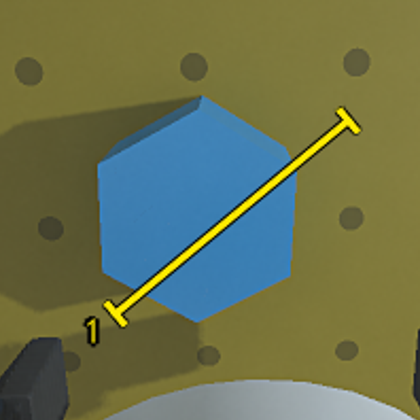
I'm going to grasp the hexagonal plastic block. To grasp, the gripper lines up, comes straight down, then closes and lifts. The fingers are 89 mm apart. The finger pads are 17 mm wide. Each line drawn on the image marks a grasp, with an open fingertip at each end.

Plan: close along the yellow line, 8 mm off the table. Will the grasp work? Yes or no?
Yes
